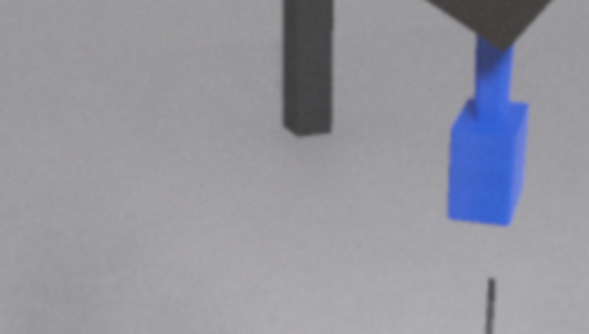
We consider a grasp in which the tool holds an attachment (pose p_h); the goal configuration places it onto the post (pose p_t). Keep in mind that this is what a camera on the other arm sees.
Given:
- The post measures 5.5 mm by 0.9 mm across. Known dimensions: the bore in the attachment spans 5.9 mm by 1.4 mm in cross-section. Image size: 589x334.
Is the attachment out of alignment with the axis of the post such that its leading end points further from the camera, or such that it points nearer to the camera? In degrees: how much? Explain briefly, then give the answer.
If it were straight, the attachment would be seen about 62° from end-on
It's seen about 66° from end-on
Its tail end leans 66 - 62 = 4° further from the camera, so its leading end points nearer to the camera
Answer: 4 deg nearer
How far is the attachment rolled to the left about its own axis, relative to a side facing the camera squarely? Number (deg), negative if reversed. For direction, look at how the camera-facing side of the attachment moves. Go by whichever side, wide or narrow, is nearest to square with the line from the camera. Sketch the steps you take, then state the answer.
Across its leading end, its midline runs from [455, 200] to [516, 207]
Square to the camera, that would run from [454, 202] to [517, 205]
So it's rolled about 8° to the left
Answer: 8
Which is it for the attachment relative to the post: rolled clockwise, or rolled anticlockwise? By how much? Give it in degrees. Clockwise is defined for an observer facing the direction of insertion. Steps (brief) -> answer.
Across its leading end, its midline runs from [455, 200] to [516, 207]
Matched to the post, that would run from [454, 202] to [517, 205]
So it's rolled about 9° clockwise
Answer: 9 deg clockwise
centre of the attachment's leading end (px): [485, 203]
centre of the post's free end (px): [491, 289]
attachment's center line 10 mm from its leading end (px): [490, 127]
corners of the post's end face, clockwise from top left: [488, 277], [495, 278], [495, 301], [487, 300]
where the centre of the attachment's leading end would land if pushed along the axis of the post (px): [480, 288]
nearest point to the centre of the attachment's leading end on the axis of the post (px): [497, 204]
